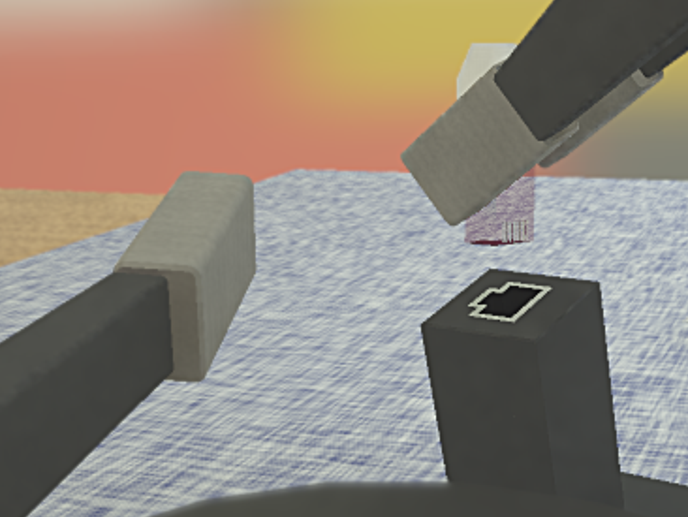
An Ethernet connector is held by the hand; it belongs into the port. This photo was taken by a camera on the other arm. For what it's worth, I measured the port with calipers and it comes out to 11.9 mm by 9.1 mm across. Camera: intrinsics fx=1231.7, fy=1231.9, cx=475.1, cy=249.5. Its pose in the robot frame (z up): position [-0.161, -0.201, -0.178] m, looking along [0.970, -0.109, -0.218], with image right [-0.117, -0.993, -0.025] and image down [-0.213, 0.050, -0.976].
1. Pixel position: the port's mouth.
(511, 301)

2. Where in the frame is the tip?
(499, 242)

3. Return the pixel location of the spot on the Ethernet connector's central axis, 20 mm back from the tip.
(501, 128)

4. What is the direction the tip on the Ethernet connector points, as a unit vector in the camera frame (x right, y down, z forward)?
[-0.02, 0.99, 0.10]

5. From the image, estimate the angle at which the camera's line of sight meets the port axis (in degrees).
65°

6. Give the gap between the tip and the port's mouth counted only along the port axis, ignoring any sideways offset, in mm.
11.8 mm

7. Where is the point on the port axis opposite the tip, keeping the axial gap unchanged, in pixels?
(502, 241)

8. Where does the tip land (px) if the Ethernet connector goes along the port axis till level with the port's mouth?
(508, 302)

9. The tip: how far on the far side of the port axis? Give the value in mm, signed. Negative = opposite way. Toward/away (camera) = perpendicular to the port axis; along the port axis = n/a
-0.4

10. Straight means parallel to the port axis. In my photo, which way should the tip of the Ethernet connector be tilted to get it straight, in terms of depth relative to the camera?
Away from the camera

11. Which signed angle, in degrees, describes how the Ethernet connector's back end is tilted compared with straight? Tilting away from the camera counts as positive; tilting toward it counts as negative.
+17°

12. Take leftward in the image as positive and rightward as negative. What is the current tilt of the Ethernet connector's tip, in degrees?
9°

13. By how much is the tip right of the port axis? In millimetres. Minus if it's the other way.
-0.6

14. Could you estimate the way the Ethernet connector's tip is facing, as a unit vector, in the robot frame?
[-0.11, 0.06, -0.99]

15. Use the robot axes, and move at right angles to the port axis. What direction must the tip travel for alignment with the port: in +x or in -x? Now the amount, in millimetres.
+x, 0.4 mm

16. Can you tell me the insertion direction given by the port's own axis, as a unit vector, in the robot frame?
[0.16, -0.13, -0.98]

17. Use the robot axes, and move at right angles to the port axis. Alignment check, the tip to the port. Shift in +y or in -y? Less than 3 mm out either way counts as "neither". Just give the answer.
neither

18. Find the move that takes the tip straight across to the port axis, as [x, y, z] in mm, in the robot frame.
[0.4, -0.6, 0.1]
